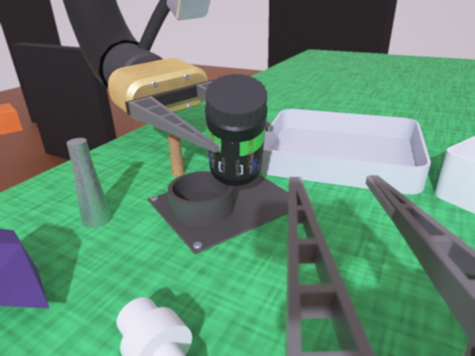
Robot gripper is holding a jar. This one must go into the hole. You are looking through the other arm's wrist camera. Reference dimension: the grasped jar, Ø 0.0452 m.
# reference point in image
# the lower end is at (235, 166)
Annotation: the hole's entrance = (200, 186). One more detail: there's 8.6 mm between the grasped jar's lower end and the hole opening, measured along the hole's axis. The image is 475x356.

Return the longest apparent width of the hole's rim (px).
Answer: 57

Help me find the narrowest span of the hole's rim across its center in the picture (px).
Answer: 28

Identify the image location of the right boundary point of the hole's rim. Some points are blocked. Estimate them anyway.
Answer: (228, 184)

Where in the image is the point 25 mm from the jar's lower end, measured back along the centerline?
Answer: (235, 147)

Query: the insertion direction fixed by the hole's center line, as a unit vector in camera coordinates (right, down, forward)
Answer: [0.02, 0.88, 0.48]

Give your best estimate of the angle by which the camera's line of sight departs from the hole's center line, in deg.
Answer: 60

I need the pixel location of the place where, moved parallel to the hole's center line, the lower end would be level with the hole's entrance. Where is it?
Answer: (235, 175)

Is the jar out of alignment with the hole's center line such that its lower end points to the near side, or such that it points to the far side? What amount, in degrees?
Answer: 24 degrees to the far side

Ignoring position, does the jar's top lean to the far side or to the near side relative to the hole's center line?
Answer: Near side

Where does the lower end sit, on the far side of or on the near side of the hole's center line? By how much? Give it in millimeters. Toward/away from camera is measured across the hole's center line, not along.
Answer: 16.1 mm to the far side

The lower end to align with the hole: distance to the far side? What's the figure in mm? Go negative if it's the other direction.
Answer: -16.1
